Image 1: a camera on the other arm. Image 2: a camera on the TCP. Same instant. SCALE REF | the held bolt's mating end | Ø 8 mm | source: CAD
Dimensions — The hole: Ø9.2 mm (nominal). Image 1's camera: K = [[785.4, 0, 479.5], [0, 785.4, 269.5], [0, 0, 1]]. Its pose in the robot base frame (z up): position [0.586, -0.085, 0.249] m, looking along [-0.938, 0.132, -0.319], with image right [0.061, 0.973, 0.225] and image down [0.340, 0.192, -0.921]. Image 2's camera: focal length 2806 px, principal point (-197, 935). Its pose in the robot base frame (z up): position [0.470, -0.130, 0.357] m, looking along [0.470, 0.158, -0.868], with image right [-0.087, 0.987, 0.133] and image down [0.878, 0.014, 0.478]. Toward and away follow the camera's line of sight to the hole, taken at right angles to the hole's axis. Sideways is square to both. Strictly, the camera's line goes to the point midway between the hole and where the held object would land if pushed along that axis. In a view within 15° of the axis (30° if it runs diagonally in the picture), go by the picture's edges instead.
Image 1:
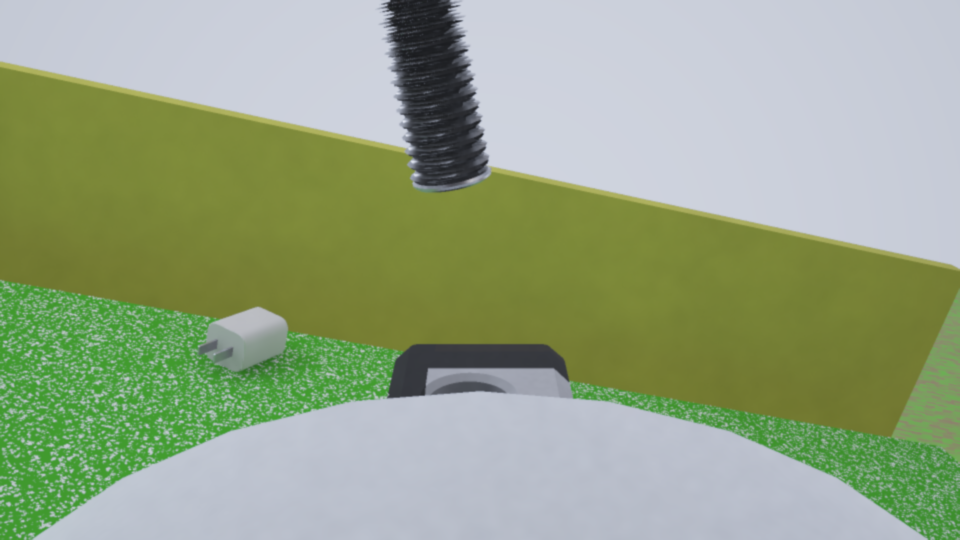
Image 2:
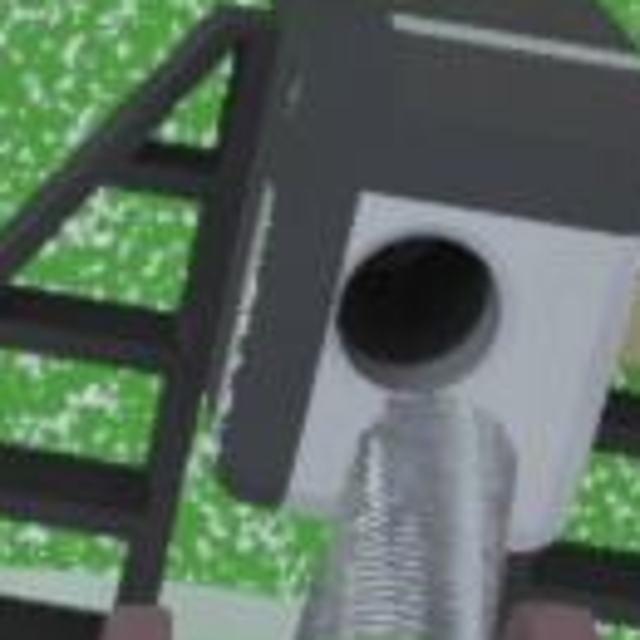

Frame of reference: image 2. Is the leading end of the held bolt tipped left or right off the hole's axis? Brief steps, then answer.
Leading end at (433, 470)
20 mm back along its center line: (399, 617)
If it were straight, that would be at (482, 623)
The difference has a component of 75.8 px left
At about 24.35 px/mm, that's 75.8 / 24.35 = 3.1 mm
Its back end leans asin(3.1 / 20) = 9° that way, so its leading end points right
=> right
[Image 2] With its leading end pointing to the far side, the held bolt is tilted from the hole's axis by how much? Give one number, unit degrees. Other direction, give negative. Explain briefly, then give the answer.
Leading end at (433, 470)
20 mm back along its center line: (399, 617)
If it were straight, that would be at (482, 623)
The difference has a component of 30.7 px to the near side
At about 21.8 px/mm, that's 30.7 / 21.8 = 1.4 mm
Its back end leans asin(1.4 / 20) = 4° that way, so its leading end points to the far side
=> 4
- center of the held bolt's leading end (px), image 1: (452, 180)
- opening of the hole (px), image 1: (469, 395)
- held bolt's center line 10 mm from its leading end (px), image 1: (432, 76)
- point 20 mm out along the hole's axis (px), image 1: (468, 219)
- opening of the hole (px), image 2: (419, 319)
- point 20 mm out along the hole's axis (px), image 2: (459, 431)
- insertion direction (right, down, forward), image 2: [0.09, -0.47, 0.88]
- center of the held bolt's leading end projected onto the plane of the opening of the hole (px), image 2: (389, 330)
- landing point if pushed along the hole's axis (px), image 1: (455, 400)
